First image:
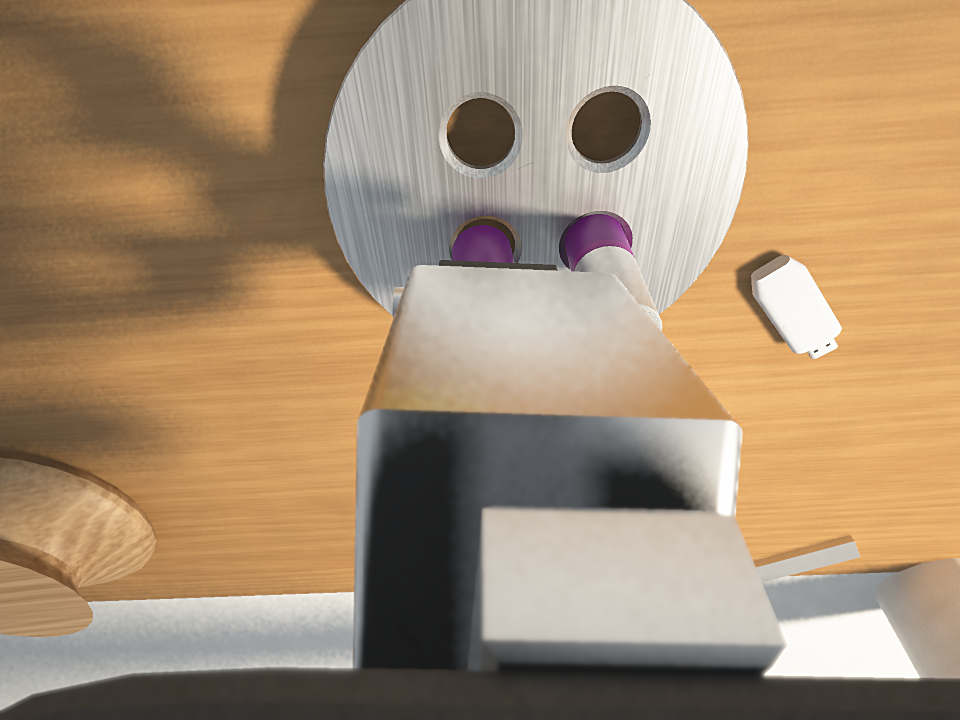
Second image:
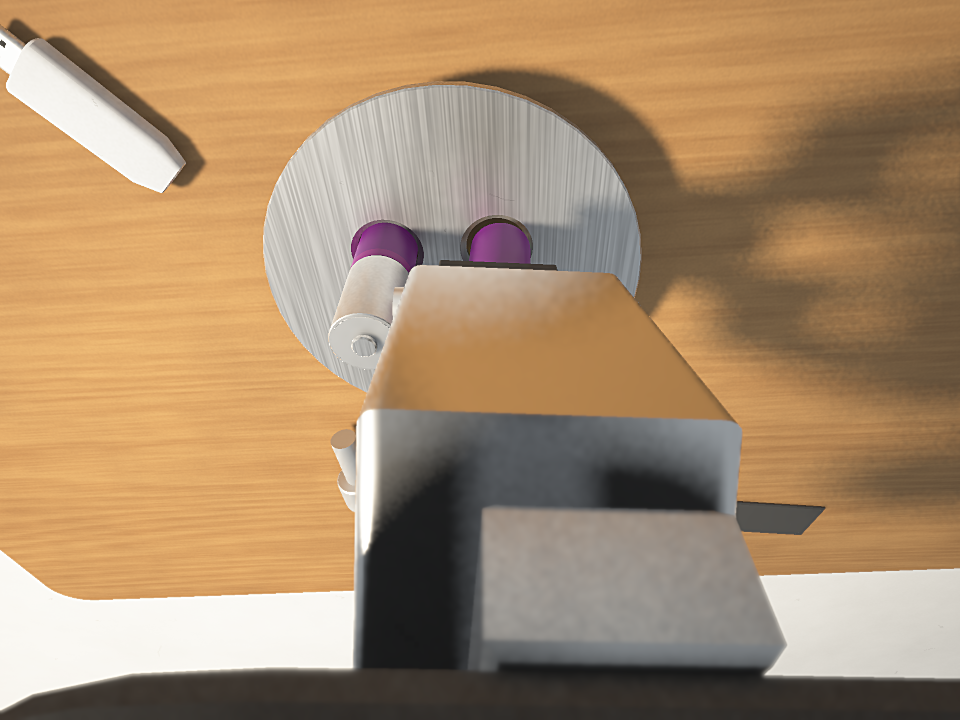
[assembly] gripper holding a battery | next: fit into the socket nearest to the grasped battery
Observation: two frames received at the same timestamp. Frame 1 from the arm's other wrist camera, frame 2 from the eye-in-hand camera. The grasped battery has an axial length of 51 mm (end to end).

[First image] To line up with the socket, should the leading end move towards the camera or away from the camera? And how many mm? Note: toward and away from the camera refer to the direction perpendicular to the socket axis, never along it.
Towards, 0.2 mm
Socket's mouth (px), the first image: (485, 249)
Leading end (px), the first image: (481, 251)
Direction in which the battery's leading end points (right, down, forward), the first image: [-0.07, -0.65, 0.76]
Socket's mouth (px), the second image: (496, 248)
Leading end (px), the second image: (500, 249)
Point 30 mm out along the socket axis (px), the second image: (500, 323)
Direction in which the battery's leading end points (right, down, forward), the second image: [0.06, -0.66, 0.75]
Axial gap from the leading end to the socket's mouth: 0.6 mm
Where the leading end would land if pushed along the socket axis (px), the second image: (500, 247)
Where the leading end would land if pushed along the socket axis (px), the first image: (481, 250)
